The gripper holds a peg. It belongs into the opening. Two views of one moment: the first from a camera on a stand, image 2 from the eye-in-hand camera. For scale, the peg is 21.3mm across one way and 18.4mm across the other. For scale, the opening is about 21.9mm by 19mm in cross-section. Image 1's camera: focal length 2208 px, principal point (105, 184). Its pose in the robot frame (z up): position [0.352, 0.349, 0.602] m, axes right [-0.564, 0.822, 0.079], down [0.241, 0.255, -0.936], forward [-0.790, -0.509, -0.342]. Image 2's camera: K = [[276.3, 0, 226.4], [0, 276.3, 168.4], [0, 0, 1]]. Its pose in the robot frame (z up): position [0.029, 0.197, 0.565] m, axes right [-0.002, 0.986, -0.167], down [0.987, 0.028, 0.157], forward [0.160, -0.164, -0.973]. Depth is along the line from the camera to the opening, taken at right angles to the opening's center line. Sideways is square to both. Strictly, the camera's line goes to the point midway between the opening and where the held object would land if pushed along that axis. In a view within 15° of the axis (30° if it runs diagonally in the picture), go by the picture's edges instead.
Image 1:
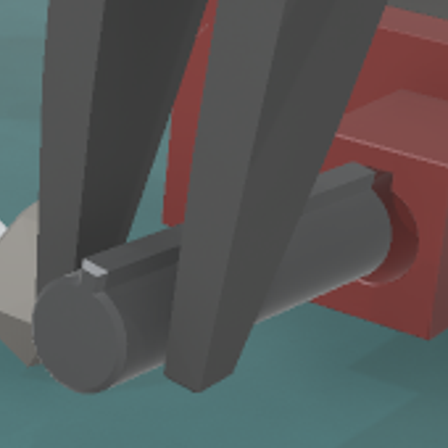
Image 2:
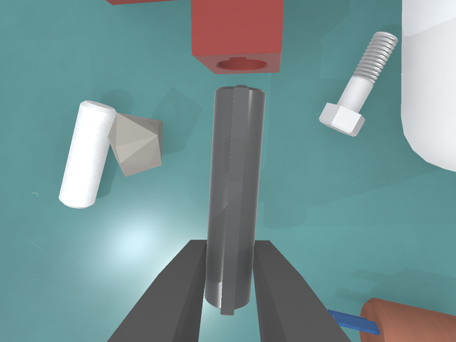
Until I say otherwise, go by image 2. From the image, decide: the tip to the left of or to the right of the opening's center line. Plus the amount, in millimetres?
0 mm

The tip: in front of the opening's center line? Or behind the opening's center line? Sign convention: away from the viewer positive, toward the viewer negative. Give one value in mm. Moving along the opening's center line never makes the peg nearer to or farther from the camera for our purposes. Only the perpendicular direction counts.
-4

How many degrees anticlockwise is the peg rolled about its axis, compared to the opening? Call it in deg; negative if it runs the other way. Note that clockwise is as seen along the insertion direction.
-8.9

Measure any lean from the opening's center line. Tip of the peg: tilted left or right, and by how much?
Right by 3.2°

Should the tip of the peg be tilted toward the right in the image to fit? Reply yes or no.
no

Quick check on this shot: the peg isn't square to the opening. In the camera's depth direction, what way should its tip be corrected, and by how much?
Toward the camera, 1.7°
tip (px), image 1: (349, 226)
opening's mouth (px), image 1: (370, 234)
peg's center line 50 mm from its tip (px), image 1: (189, 290)
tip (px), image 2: (240, 90)
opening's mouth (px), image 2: (241, 65)
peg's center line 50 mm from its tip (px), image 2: (231, 223)
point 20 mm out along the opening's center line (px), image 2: (241, 120)
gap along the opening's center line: 9 mm
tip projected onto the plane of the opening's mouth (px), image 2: (240, 62)
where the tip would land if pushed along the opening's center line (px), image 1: (373, 213)

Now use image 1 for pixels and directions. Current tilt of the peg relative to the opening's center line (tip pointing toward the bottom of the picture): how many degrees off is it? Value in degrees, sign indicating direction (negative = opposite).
+3.5

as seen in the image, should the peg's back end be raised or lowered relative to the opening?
it should be lowered.
